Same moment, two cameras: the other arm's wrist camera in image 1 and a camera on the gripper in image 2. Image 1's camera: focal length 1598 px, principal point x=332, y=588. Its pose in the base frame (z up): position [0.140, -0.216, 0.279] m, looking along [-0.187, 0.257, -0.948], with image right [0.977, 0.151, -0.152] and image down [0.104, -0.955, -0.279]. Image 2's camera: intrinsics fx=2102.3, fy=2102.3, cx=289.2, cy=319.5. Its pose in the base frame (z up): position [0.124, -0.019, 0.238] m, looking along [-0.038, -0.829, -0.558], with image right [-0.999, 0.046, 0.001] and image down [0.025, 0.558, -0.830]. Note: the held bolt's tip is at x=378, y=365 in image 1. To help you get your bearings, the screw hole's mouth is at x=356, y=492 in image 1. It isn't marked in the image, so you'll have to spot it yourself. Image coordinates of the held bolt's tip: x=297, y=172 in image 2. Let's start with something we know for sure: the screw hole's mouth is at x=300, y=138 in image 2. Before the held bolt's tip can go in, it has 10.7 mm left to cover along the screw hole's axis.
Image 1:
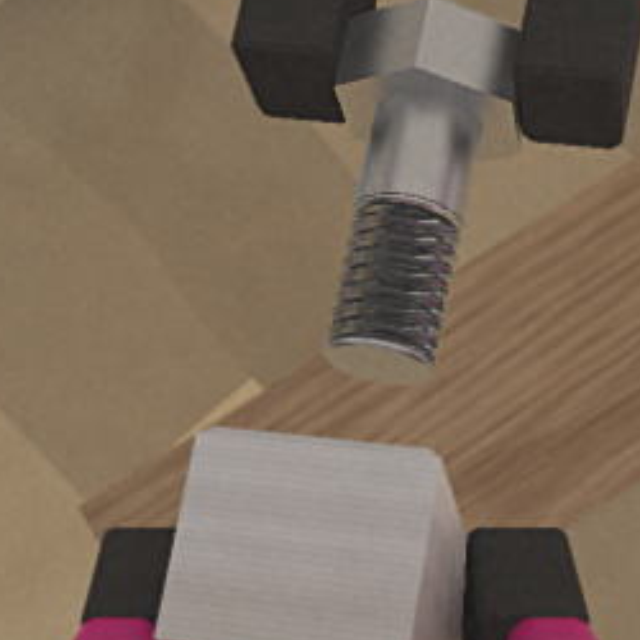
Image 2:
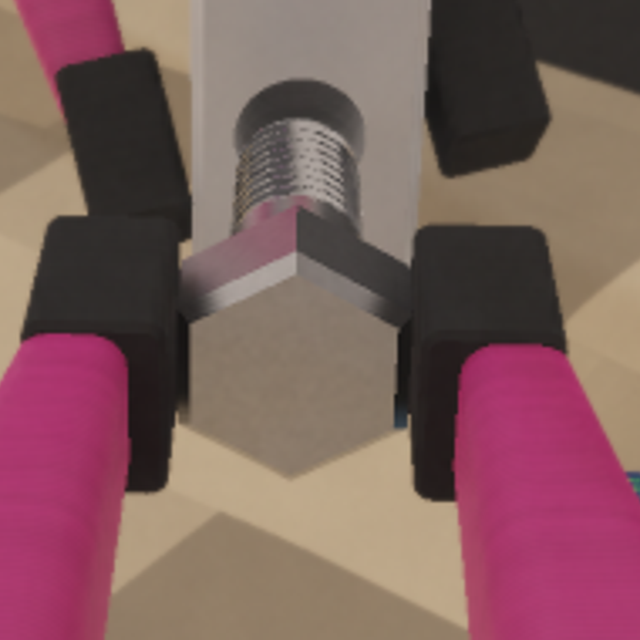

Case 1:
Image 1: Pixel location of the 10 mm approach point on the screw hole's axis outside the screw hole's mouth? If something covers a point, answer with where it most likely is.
x=375, y=384
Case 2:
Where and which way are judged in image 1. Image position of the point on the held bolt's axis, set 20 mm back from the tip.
x=422, y=152
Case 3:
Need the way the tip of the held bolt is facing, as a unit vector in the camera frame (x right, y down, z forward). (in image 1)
[-0.20, 0.96, -0.18]
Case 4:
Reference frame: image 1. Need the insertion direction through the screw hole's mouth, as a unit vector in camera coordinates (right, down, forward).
[-0.17, 0.96, -0.24]
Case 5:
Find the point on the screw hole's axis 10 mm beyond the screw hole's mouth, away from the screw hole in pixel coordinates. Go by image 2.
x=303, y=197
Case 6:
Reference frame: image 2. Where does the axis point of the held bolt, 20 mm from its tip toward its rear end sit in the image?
x=294, y=298
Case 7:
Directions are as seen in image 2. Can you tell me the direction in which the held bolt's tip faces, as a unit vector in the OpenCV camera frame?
[0.01, -0.50, 0.86]
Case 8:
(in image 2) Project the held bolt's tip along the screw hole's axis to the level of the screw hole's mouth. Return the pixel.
x=294, y=110
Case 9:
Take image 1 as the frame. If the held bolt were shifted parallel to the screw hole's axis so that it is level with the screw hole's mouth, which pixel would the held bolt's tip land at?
x=357, y=483
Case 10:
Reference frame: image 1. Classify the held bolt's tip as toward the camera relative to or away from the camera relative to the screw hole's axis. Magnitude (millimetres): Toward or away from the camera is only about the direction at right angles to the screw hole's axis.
2.7 mm toward
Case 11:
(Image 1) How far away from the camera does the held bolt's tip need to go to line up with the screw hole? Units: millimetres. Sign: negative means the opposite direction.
+2.7
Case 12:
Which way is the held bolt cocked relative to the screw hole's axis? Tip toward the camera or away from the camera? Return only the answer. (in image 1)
away
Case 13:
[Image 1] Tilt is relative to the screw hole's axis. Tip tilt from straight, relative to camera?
3° away from the camera.
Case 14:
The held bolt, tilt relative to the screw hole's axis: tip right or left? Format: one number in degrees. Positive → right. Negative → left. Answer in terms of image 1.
-1
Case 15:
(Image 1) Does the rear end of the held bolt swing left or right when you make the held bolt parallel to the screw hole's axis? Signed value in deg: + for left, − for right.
+1
